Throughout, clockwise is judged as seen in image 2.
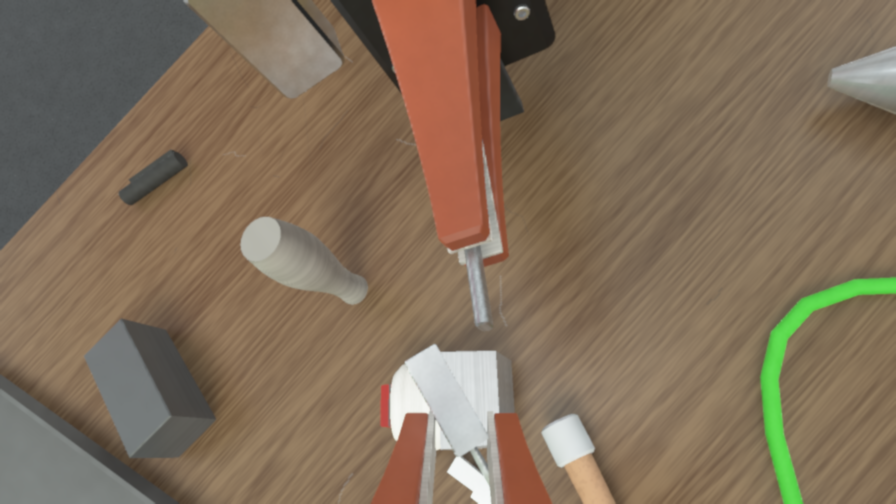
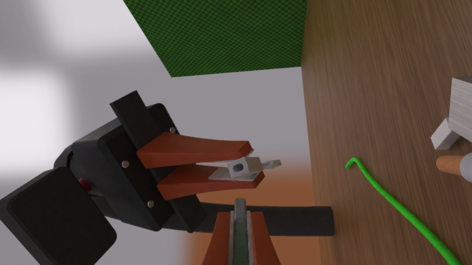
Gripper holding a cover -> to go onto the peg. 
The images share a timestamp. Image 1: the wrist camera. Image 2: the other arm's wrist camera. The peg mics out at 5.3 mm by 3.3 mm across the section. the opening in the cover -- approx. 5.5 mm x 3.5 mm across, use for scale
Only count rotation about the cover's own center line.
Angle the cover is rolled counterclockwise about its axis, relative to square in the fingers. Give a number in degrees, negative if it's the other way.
5
